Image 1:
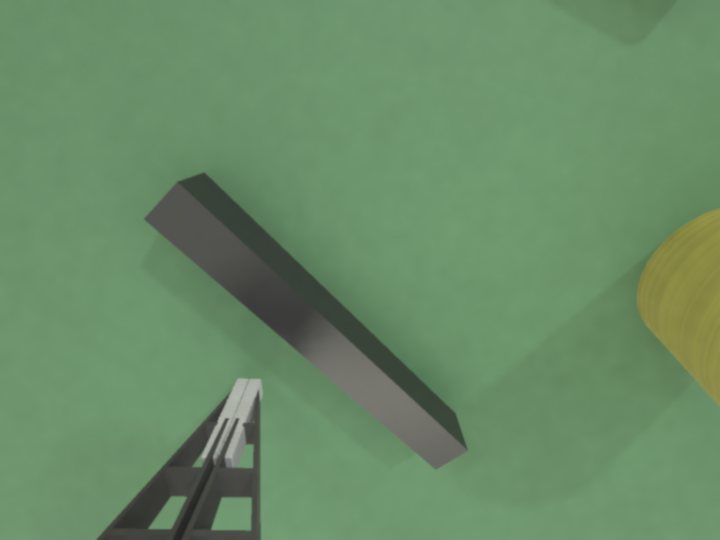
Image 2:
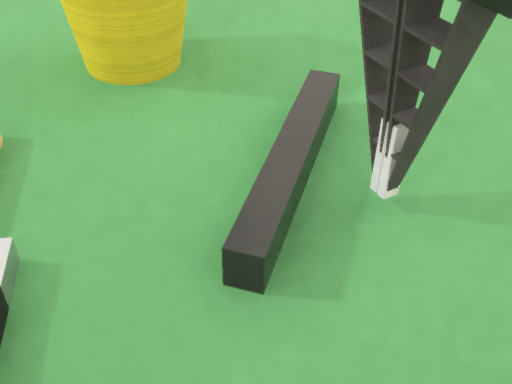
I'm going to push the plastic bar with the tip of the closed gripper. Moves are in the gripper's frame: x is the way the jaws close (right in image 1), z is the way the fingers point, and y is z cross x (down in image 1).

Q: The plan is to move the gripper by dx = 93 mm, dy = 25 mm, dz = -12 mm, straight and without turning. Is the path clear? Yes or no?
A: No
